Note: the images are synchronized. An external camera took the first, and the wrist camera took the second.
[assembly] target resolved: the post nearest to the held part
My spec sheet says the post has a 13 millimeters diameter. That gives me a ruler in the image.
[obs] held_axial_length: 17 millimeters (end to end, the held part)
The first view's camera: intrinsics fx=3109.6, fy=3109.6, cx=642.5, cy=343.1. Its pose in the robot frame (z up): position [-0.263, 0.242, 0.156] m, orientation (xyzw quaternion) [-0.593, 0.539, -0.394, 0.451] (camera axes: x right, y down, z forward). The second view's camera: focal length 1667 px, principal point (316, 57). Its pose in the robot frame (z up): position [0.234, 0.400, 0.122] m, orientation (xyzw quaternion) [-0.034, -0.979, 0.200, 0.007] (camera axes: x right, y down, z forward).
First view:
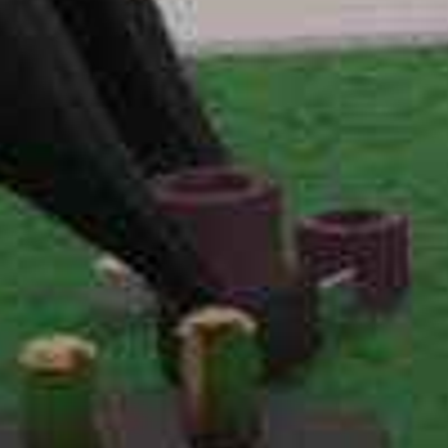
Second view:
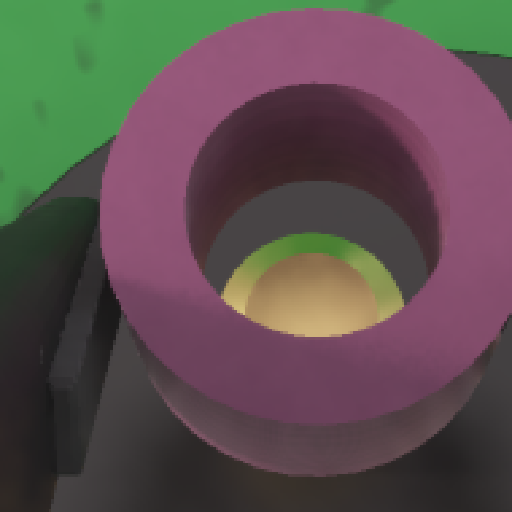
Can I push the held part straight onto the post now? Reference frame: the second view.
Yes. It's lined up and straight, so push it straight on.
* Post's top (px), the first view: (215, 316)
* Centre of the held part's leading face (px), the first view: (215, 281)
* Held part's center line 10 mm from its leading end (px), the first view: (211, 224)
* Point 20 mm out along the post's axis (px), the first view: (208, 201)
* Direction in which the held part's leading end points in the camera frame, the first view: [0.02, 0.96, 0.29]
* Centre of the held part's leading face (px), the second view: (315, 288)
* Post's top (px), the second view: (311, 317)
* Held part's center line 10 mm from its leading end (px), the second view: (316, 242)
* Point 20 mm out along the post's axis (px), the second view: (310, 228)
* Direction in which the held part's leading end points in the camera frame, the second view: [-0.01, 0.39, 0.92]
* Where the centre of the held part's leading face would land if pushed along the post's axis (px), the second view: (315, 312)
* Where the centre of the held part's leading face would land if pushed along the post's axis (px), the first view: (217, 316)
